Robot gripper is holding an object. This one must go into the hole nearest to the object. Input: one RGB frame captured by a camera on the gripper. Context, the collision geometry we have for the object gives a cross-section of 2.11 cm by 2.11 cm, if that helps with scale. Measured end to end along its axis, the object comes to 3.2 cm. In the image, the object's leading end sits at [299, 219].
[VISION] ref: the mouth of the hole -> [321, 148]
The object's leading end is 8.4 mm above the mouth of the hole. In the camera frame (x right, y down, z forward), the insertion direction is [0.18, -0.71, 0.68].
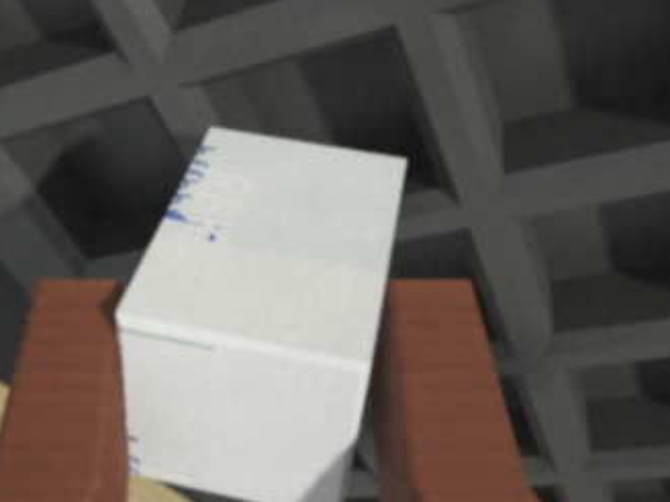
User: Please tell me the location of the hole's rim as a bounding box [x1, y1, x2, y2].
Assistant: [197, 44, 441, 232]

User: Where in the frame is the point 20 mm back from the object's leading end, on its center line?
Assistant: [262, 338]

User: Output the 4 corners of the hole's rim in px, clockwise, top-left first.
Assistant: [197, 97], [383, 44], [441, 198], [272, 232]

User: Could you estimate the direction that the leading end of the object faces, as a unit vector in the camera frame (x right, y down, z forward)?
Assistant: [0.23, -0.61, 0.75]

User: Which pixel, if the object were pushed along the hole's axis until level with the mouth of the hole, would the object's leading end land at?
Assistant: [309, 171]

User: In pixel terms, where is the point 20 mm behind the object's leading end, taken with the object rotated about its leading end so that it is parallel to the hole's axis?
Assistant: [273, 356]

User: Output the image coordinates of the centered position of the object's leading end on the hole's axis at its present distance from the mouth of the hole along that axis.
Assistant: [312, 196]

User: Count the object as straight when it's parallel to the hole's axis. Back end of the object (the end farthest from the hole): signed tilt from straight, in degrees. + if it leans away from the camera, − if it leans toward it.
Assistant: -7°

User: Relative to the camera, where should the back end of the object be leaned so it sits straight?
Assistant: Away from the camera

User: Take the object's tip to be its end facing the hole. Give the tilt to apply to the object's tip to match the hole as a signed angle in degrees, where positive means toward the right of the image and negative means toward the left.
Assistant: -4°

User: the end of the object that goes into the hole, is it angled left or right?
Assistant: right

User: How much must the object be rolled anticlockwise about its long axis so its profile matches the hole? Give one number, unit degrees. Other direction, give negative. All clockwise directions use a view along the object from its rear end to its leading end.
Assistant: 26

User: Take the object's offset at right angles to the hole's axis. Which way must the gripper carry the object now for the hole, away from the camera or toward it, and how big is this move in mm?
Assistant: Toward the camera, 3.8 mm.

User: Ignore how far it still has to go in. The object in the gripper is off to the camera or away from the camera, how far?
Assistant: Away from the camera, 3.8 mm.

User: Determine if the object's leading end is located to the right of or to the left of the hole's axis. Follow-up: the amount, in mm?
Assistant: 1.0 mm left

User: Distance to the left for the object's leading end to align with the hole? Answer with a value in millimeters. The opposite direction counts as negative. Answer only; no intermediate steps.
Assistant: -1.0
